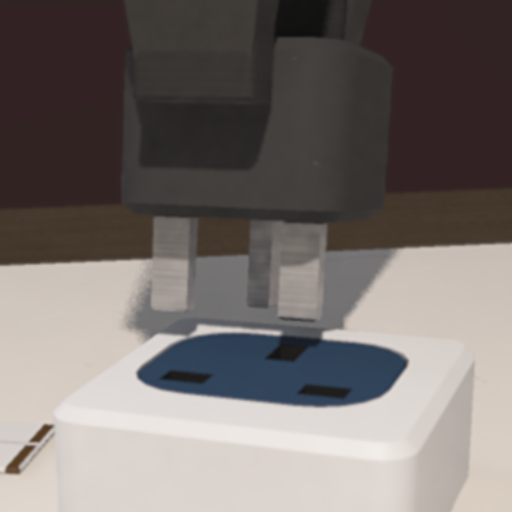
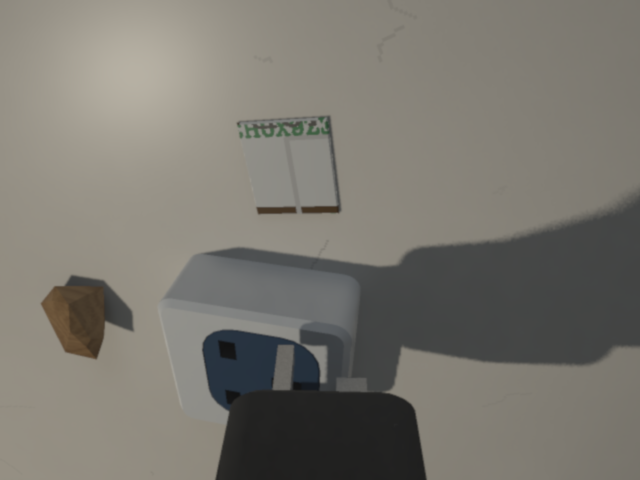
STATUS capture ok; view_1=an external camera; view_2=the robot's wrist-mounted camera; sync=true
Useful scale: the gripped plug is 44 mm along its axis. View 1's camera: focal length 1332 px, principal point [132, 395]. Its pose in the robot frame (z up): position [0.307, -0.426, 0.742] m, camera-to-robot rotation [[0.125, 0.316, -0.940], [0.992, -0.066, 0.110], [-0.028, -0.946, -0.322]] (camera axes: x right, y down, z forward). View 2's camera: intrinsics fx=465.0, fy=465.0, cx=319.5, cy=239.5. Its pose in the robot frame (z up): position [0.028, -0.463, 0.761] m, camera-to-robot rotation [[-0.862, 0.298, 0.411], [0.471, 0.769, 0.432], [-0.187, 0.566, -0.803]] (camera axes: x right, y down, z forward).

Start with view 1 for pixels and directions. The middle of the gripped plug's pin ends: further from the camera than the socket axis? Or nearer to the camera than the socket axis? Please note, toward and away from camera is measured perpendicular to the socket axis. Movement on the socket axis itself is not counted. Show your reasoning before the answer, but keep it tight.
View 1: tip at [251, 310], socket at [273, 366]
View 2: tip at [323, 380], socket at [261, 380]
Let g be the gap along the axis, d the offset away from view 1's camera, and s the offset to the right in view 1
s ≈ -3.5 mm
In view 1 it looks 9.6 mm out along the axis: 0.95 g + 0.3 d = 9.6
In view 2 it looks 15.6 mm across the axis (right is positive): 0.84 d + 0.54 s = 15.6
Solving: g = 3.5 mm, d = 20.8 mm
=> Further

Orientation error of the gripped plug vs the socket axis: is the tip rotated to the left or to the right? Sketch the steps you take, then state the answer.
Tip at [251, 310]
30 mm back along its center line: [260, 132]
If it were straight, that would be at [251, 133]
The difference has a component of 8.4 px to the right
At about 6.04 px/mm, that's 8.4 / 6.04 = 1.4 mm
Its tail end leans asin(1.4 / 30) = 3° that way, so its tip points to the left
=> Left

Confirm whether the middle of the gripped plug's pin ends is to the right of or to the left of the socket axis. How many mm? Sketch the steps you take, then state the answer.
Tip at [251, 310], socket at [273, 366]
Gap along the axis ≈ 3.5 mm
Pushed straight in, it lands at [251, 329]
Its miss has a component of 21.5 px to the left
Scale that way ≈ 6.08 px/mm
Offset = 21.5 / 6.08 = 3.5 mm
=> 3.5 mm left

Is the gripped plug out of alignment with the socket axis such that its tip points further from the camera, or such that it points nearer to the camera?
Nearer

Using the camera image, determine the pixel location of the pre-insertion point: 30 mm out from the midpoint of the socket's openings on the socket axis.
[274, 176]

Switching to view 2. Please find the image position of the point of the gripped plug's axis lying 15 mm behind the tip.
[322, 431]

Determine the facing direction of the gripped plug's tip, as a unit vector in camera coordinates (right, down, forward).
[0.02, -0.58, 0.82]

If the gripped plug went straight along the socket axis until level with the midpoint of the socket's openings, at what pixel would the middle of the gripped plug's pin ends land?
[325, 370]

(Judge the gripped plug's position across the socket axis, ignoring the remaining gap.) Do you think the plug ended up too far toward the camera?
Yes

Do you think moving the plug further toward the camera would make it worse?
Yes
